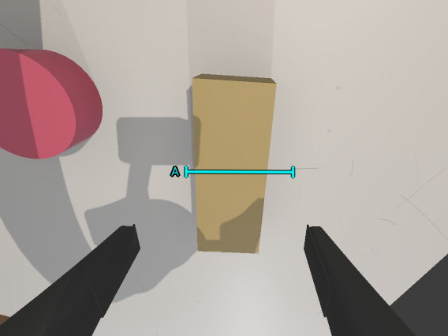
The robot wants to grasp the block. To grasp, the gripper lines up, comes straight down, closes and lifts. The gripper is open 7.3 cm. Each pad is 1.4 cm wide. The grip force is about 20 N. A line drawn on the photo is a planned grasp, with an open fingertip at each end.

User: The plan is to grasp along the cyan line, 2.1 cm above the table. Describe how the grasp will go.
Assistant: It's held firmly, and lifts cleanly.
